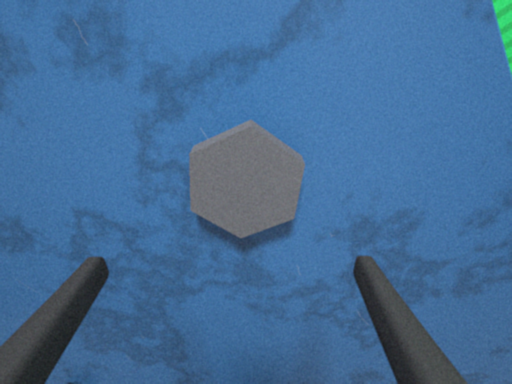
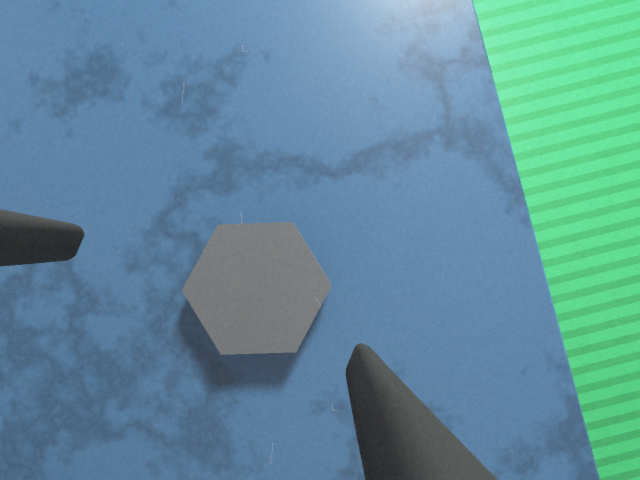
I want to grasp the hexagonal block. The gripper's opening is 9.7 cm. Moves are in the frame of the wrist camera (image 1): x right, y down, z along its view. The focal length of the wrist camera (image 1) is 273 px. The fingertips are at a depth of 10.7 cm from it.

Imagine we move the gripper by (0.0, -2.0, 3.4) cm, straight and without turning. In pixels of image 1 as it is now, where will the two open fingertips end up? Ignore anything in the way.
(143, 209) and (330, 209)

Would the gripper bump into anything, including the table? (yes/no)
no

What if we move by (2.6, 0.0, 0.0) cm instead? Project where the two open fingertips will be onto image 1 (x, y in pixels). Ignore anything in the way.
(173, 265) and (420, 264)

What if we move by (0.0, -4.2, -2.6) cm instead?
(59, 148) and (385, 147)

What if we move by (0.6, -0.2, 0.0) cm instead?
(121, 260) and (368, 259)

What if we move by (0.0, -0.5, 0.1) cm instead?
(108, 252) and (353, 251)

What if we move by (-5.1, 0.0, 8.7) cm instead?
(102, 232) and (239, 232)

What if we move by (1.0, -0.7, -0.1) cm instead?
(131, 247) and (380, 246)
